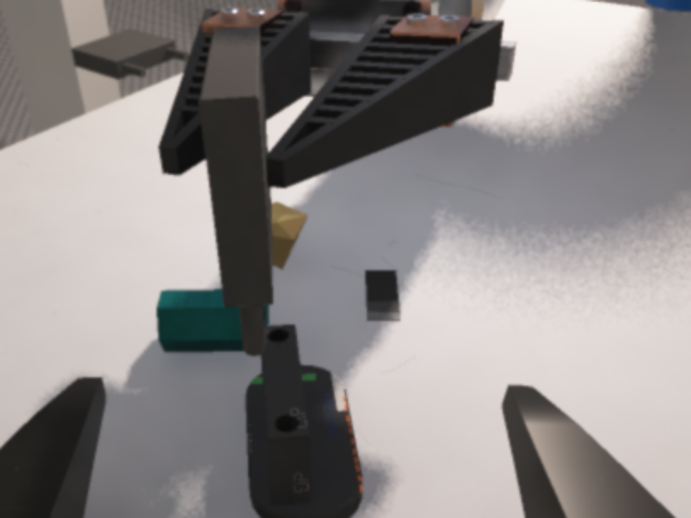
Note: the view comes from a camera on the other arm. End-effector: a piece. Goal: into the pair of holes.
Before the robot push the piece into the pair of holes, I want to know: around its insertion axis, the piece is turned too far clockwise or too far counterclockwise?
Too far clockwise
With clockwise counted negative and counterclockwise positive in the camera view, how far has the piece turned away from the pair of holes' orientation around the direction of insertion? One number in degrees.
-2°
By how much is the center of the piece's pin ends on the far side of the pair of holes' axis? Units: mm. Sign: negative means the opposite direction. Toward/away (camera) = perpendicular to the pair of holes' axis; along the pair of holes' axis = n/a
10
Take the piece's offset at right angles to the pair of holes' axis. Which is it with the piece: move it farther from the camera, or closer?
Move it closer to the camera, 10 mm.
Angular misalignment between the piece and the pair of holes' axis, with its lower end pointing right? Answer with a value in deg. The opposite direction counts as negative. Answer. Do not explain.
1
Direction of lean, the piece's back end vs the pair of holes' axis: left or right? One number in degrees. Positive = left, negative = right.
1
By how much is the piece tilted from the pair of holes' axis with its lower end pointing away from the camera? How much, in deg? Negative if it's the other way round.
-2
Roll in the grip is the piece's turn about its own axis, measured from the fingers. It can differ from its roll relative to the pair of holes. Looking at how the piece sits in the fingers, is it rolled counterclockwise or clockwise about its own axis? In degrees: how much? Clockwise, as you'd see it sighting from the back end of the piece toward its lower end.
counterclockwise, 24°
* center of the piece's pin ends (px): (255, 310)
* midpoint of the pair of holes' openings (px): (282, 376)
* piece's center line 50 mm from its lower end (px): (235, 93)
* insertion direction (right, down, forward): [0.04, 0.73, 0.69]
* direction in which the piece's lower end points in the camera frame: [0.06, 0.75, 0.66]
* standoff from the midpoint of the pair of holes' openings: 12 mm
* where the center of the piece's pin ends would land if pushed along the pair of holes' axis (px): (258, 351)
